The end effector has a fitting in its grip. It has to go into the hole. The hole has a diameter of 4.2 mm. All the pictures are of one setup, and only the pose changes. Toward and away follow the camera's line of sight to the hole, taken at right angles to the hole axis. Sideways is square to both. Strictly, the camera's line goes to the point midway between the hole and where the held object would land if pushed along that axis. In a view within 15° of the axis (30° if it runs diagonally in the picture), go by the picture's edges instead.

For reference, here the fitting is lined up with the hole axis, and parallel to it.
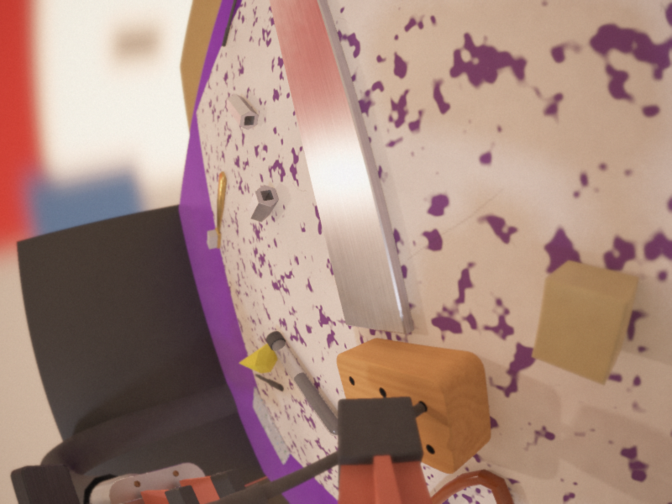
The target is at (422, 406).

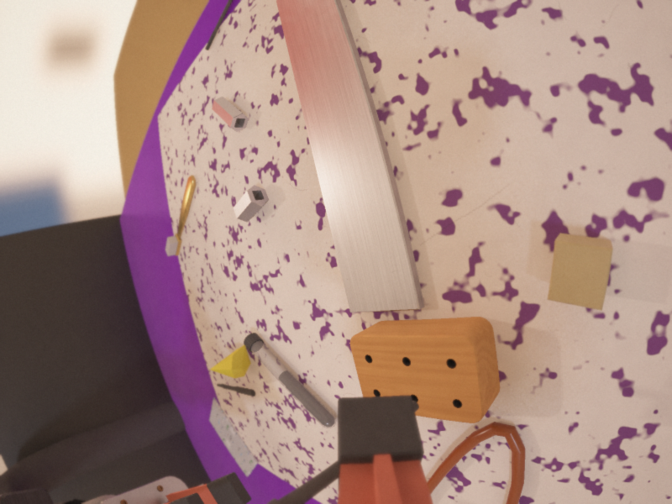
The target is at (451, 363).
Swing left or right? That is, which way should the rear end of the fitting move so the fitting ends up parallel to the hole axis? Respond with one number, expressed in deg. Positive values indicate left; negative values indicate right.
-1

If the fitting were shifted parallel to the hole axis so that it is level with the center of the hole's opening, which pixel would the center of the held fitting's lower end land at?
(449, 371)

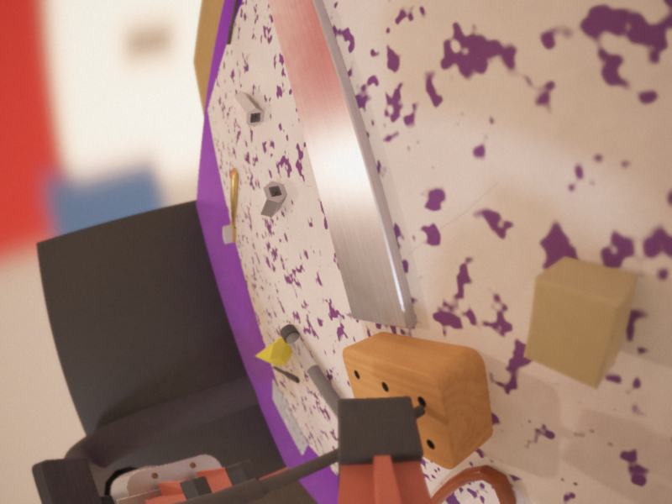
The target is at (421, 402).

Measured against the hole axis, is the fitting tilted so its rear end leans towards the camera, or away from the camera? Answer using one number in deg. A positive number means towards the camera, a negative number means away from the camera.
5

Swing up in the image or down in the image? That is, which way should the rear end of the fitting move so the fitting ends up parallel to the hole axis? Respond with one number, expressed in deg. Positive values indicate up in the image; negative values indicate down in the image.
-1

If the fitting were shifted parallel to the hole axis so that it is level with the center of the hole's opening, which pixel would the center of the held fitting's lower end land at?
(424, 407)

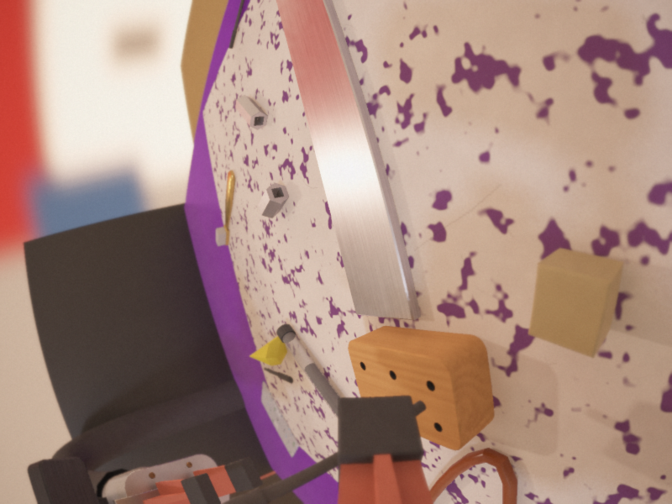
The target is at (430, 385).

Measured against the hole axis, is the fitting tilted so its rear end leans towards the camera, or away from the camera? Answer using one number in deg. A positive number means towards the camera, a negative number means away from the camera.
-5

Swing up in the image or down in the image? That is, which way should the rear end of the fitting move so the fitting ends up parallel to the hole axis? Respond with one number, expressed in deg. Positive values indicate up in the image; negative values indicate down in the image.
1

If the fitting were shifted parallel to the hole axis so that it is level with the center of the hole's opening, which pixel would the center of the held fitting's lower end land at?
(444, 389)

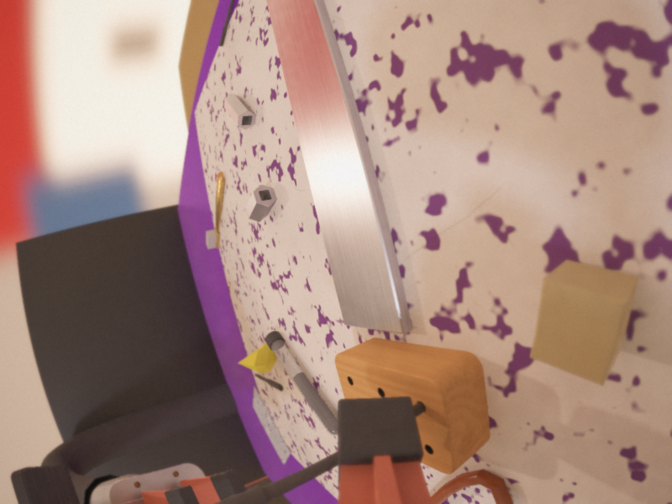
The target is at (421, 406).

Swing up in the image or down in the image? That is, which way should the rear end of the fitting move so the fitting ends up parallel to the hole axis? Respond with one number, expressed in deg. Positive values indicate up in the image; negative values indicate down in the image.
0

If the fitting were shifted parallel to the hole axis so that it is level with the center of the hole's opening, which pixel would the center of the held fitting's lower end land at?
(421, 406)
